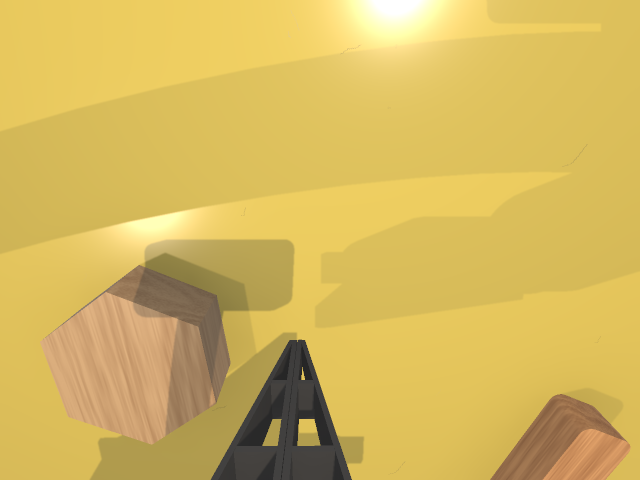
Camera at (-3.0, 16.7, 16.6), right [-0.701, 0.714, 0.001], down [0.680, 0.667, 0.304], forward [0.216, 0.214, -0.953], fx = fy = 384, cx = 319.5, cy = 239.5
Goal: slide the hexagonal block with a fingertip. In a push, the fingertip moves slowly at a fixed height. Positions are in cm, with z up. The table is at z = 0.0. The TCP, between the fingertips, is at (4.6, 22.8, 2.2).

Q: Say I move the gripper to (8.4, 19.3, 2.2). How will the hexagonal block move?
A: It slides along with almost no turn.

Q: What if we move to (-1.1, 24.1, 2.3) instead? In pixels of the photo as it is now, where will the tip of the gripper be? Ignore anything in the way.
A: (414, 284)

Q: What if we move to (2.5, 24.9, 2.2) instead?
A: (364, 350)
